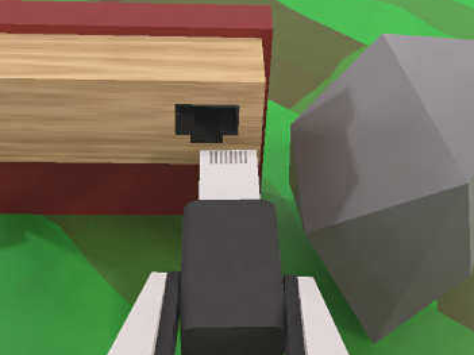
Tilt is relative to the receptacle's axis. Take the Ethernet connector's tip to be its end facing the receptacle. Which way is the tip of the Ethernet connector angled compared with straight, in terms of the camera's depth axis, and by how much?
Toward the camera, 3°
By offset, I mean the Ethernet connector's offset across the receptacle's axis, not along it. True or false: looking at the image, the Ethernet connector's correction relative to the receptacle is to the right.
False
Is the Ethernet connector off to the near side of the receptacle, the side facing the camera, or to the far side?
far
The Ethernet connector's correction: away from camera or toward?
Toward the camera.
